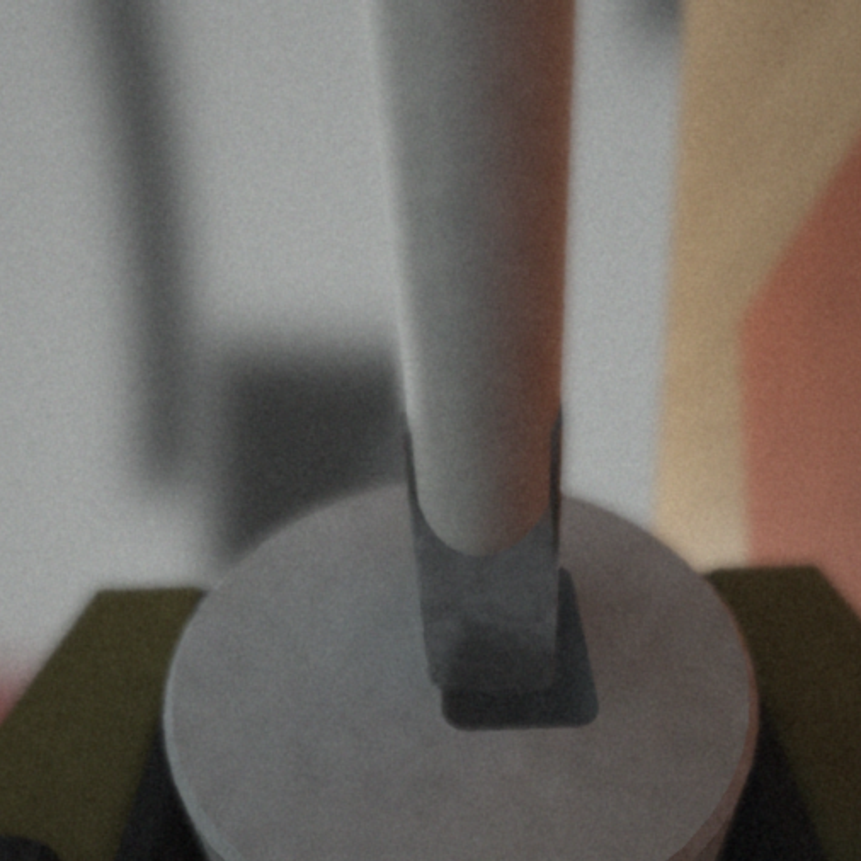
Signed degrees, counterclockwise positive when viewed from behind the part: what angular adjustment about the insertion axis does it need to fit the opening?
+5
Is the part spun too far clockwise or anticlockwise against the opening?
clockwise
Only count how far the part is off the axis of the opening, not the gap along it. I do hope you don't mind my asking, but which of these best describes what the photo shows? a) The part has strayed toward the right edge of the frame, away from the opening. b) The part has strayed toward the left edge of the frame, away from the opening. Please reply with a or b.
b
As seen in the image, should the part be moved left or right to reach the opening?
Right
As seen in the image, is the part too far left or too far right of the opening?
Too far left
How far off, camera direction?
1.0 mm too far from the camera.
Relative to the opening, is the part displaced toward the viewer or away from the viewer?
Away from the viewer
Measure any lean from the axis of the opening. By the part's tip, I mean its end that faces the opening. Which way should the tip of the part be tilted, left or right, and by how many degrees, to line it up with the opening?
Left, 2 degrees
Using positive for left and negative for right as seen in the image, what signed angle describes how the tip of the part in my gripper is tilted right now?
-2°
